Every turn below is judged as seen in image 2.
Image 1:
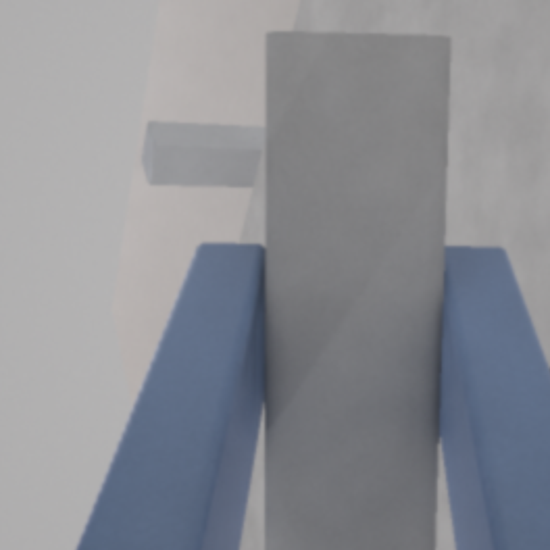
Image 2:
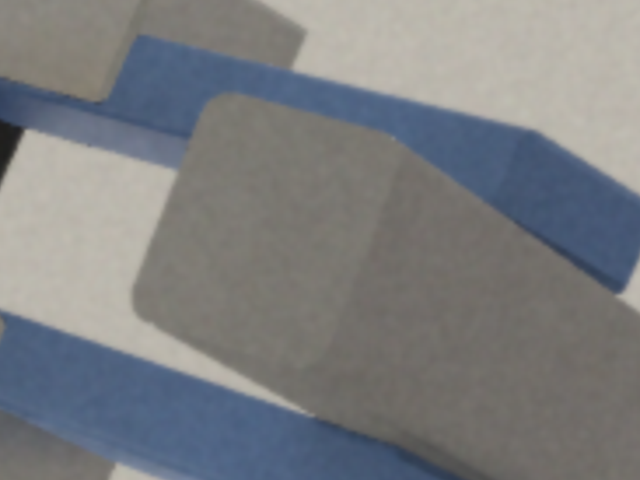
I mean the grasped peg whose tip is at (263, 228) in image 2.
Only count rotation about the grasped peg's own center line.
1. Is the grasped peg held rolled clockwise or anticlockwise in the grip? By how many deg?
3 degrees anticlockwise
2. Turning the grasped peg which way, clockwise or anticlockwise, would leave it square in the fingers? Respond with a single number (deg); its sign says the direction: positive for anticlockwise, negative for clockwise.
-3
